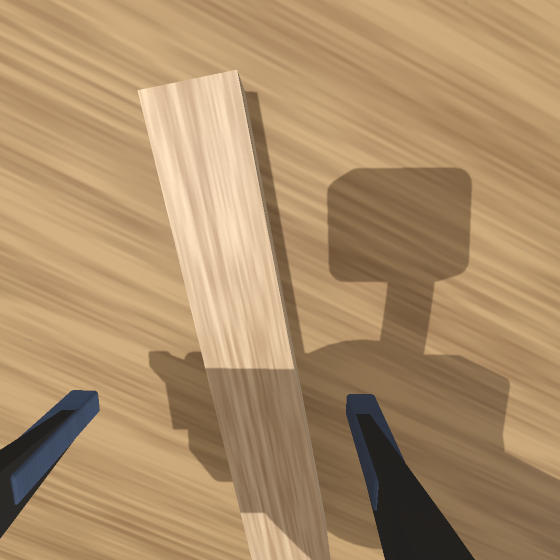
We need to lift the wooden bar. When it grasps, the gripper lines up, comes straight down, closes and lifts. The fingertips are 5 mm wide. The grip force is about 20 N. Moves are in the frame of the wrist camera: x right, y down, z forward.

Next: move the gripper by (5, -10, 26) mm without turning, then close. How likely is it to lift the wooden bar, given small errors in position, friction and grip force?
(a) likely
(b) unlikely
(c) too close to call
c
